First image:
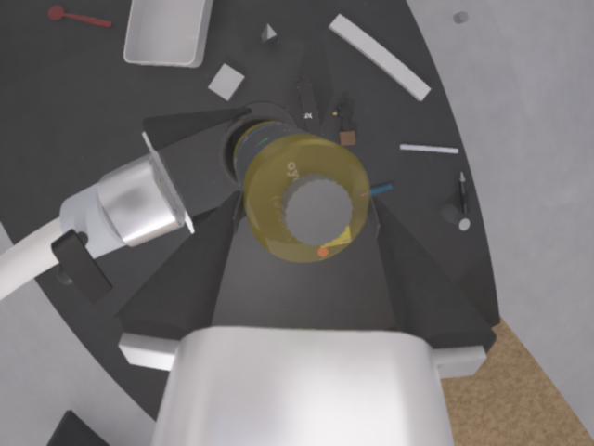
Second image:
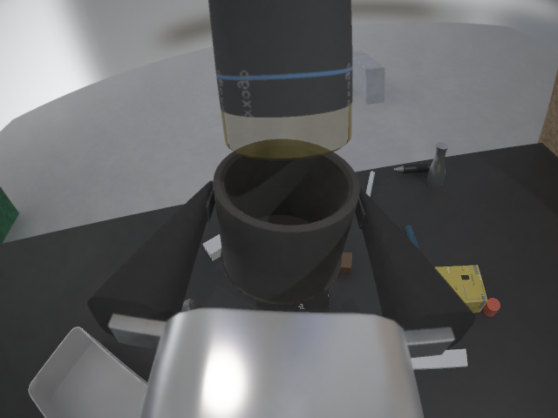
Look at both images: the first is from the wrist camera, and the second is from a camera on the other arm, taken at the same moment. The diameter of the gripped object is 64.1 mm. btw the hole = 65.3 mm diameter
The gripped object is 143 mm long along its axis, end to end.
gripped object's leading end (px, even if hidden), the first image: [270, 158]
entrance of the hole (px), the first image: [260, 155]
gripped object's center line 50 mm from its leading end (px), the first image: [281, 170]
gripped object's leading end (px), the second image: [288, 137]
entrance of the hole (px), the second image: [287, 176]
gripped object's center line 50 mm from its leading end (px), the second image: [282, 38]
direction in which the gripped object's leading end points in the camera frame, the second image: [0.06, 0.85, 0.52]
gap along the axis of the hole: 17.5 mm
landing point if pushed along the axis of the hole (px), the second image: [286, 165]
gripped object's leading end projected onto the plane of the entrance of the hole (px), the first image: [271, 152]

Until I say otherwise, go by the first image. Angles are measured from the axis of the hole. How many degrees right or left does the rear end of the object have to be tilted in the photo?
9° left.

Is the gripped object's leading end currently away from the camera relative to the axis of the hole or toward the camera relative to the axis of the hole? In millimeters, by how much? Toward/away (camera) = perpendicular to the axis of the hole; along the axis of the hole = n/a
toward, 4.2 mm

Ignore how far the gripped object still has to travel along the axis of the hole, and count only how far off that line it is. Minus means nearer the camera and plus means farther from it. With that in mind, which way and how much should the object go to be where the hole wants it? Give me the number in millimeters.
+4.2 mm

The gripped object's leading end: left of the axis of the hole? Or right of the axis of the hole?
right

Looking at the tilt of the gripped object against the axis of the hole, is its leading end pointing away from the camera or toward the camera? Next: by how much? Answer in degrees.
away, 10 deg

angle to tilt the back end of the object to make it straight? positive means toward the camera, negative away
-10°

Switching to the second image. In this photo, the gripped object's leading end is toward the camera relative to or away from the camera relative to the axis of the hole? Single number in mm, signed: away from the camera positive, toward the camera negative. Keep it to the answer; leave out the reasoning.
10.1

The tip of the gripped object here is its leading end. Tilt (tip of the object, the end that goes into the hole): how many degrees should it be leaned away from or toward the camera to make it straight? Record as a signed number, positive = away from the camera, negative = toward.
12°

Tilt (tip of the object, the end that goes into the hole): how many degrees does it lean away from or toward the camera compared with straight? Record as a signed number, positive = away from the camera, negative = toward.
-12°
